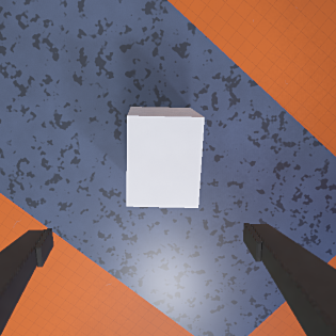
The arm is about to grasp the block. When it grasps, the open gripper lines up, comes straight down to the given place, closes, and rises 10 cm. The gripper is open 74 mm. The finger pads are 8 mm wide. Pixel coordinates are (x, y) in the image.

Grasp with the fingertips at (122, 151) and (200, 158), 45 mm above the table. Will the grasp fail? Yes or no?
No
